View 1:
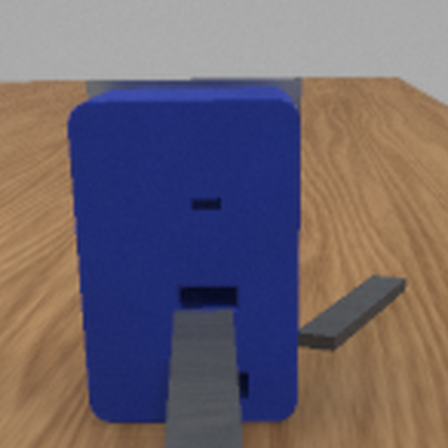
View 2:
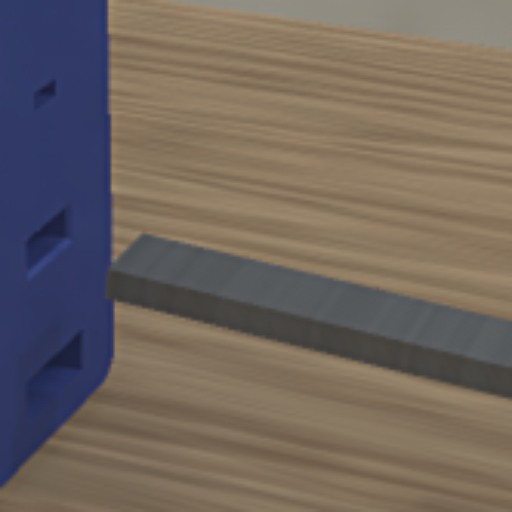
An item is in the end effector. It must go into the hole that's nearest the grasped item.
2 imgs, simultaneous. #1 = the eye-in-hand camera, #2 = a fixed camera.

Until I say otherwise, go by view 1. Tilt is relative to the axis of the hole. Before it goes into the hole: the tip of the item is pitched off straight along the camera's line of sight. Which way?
Toward the lens

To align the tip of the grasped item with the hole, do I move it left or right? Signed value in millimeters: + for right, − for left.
0

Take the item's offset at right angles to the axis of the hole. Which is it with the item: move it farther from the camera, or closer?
Move it closer to the camera, 2 mm.

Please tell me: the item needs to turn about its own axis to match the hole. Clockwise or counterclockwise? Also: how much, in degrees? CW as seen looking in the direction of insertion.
0°

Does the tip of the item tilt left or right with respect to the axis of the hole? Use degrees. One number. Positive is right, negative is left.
-3

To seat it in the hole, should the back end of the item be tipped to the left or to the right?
left
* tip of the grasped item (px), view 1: [203, 319]
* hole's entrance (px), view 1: [208, 298]
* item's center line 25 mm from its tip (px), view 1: [203, 365]
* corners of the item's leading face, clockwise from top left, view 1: [174, 310], [232, 309], [232, 328], [175, 329]
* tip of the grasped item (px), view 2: [124, 265]
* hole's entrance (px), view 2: [49, 241]
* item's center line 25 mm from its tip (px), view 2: [286, 304]
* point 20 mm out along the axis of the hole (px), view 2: [173, 262]
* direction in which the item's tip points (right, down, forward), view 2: [-0.91, -0.26, 0.31]
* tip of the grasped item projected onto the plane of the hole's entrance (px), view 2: [48, 251]
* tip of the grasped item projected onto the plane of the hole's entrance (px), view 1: [206, 304]
